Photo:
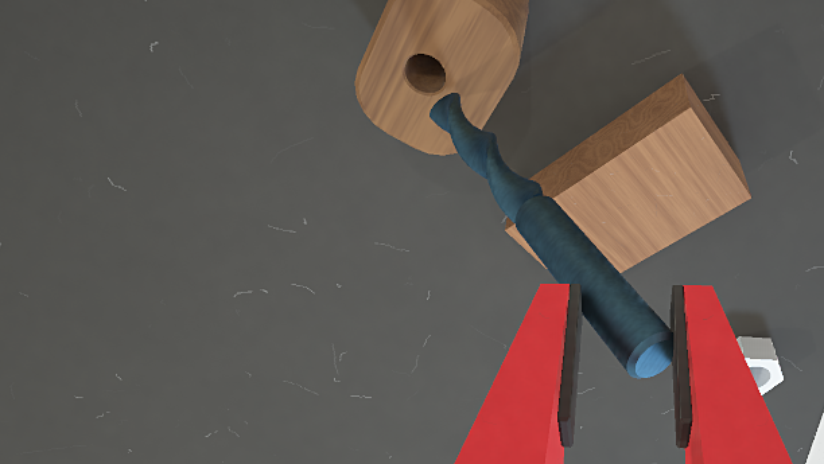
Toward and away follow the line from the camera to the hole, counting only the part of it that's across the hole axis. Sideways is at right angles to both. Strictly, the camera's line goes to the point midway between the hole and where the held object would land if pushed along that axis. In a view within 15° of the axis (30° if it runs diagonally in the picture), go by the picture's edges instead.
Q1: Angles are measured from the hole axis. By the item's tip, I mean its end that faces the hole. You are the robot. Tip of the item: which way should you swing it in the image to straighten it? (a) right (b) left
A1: a

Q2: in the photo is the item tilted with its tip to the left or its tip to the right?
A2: left

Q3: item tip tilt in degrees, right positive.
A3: -24

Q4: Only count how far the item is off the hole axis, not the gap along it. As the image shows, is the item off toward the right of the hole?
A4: Yes

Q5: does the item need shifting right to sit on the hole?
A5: no

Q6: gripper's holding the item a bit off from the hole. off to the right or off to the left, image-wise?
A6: to the right

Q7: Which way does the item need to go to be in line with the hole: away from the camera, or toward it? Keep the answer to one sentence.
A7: It needs to go toward the camera.

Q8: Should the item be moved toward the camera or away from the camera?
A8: toward the camera

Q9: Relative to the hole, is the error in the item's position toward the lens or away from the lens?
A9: Away from the lens
